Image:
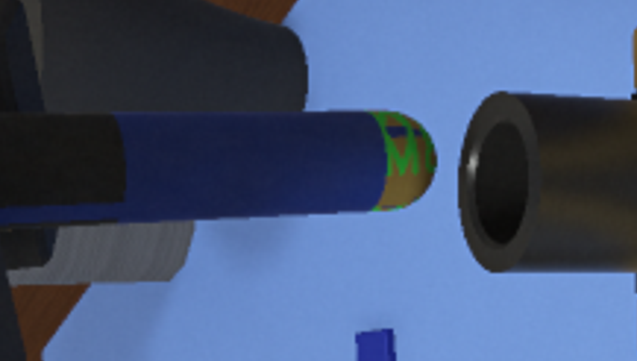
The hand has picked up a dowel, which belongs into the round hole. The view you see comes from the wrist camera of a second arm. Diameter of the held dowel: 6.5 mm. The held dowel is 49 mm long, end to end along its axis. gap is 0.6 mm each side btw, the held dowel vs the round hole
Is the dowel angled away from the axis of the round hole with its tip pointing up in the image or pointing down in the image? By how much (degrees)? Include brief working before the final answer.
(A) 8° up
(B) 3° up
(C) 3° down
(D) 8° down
Tip at (429, 159)
20 mm back along its center line: (129, 168)
If it were straight, that would be at (121, 148)
The difference has a component of 19.1 px down in the image
At about 17.1 px/mm, that's 19.1 / 17.1 = 1.1 mm
Its rear end leans asin(1.1 / 20) = 3° that way, so its tip points up in the image
Final answer: B
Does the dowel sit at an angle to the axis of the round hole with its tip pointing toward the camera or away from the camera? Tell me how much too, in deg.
away, 6°
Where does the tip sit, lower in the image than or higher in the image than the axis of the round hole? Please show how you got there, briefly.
Tip at (429, 159), round hole at (496, 182)
Gap along the axis ≈ 2.9 mm
Pushed straight in, it lands at (469, 161)
Its miss has a component of 20.4 px up in the image
Scale that way ≈ 15.45 px/mm
Offset = 20.4 / 15.45 = 1.3 mm
Final answer: higher
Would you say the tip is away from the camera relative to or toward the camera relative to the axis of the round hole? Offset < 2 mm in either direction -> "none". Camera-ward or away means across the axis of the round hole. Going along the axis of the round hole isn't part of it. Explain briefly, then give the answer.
Tip at (429, 159), round hole at (496, 182)
Gap along the axis ≈ 2.9 mm
Pushed straight in, it lands at (469, 161)
Its miss has a component of 27.9 px away from the camera
Scale that way ≈ 6.89 px/mm
Offset = 27.9 / 6.89 = 4.0 mm
Final answer: away
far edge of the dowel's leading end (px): (418, 159)
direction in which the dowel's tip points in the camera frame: [0.89, -0.05, 0.46]
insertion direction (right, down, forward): [0.93, 0.01, 0.37]
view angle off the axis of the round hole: 63°
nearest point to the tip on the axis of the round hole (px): (455, 181)
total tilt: 7°
